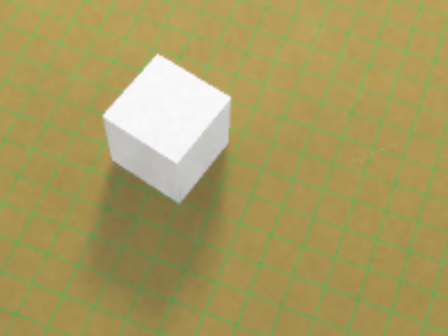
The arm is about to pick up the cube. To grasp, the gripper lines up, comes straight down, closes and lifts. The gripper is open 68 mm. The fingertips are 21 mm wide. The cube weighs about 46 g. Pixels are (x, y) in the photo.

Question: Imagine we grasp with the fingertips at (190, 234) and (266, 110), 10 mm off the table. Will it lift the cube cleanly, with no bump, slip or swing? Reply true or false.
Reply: false
